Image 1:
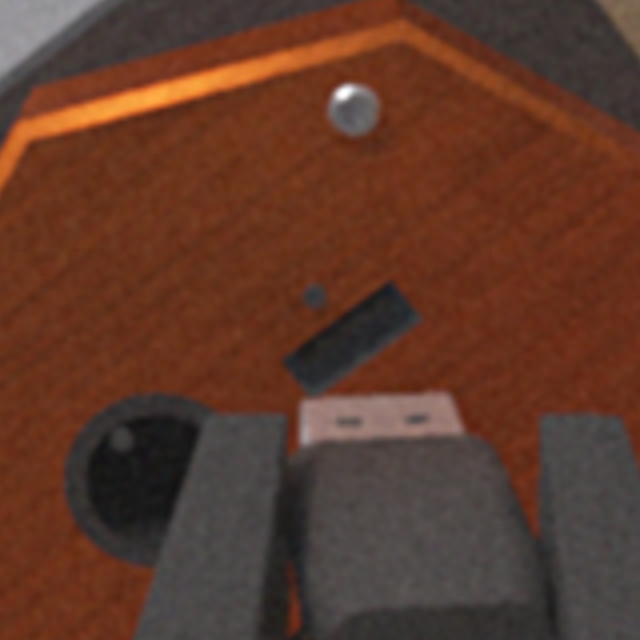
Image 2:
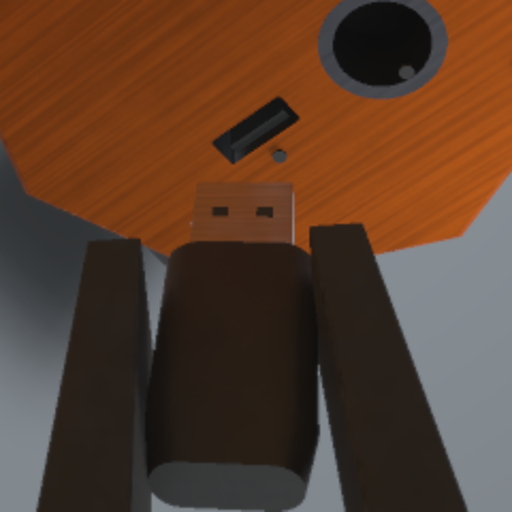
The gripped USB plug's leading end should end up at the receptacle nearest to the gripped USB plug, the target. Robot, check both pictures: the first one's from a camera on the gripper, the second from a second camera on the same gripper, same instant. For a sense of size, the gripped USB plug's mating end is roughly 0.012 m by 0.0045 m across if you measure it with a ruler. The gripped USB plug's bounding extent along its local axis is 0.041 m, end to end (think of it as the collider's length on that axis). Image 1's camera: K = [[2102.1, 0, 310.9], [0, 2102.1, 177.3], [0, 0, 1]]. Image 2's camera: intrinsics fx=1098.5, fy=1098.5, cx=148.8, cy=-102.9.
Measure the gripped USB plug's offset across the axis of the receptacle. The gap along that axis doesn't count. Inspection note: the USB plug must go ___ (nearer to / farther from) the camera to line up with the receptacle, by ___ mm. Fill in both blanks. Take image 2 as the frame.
Farther from, 1.3 mm
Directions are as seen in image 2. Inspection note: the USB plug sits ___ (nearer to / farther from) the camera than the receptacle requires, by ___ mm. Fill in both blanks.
Nearer to, 1.3 mm
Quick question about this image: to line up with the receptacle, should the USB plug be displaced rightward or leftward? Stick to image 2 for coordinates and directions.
It should be displaced rightward.
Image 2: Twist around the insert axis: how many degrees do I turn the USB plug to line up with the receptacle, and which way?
36.5°, counterclockwise
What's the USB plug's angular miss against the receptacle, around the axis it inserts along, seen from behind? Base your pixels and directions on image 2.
36.5 degrees clockwise
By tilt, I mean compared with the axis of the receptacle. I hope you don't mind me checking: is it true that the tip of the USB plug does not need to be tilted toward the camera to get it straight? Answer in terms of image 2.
Yes
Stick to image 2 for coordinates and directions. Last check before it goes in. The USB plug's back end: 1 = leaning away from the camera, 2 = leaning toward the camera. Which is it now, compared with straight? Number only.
1
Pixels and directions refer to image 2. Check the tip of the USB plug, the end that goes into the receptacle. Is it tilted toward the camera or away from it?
Toward the camera
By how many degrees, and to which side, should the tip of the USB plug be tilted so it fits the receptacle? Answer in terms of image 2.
2.2° to the left
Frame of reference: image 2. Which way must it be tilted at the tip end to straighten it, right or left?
left
